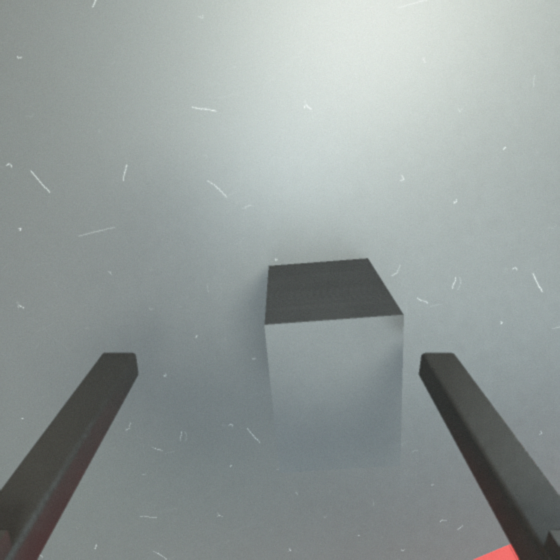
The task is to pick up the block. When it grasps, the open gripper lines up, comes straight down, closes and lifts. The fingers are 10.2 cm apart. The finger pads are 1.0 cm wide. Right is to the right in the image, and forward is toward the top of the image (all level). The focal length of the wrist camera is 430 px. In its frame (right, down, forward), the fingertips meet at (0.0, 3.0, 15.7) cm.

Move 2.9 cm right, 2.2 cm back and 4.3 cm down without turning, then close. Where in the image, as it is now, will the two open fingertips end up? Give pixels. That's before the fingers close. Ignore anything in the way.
(231, 353) and (445, 353)

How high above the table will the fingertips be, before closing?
4.5 cm

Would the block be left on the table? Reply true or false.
false

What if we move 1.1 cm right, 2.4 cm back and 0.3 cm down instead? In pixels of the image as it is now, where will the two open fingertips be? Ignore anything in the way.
(177, 411) and (438, 411)

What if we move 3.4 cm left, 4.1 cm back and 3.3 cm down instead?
(98, 402) and (315, 402)

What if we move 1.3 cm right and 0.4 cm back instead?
(176, 370) and (453, 370)

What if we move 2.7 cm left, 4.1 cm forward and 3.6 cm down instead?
(87, 228) and (337, 229)

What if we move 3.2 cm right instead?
(227, 362) and (506, 362)

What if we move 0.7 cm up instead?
(132, 372) and (424, 373)

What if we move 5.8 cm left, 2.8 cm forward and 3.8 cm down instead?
(22, 258) and (262, 258)

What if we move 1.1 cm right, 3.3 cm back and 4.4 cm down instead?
(196, 371) and (404, 371)
